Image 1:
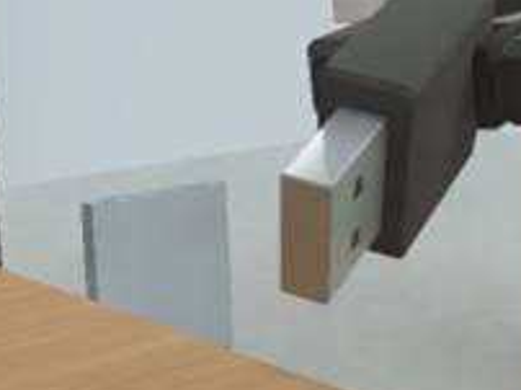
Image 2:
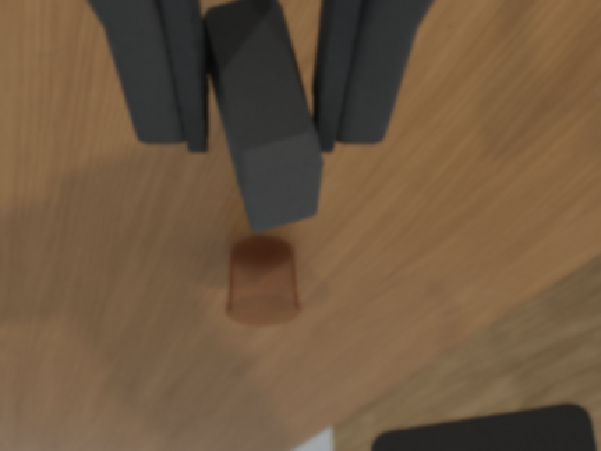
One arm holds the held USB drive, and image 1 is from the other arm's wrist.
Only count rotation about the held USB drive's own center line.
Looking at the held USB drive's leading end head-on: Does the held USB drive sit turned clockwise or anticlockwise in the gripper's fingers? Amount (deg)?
Clockwise, 15°
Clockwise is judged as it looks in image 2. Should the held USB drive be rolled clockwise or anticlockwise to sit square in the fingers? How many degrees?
Clockwise, 15°
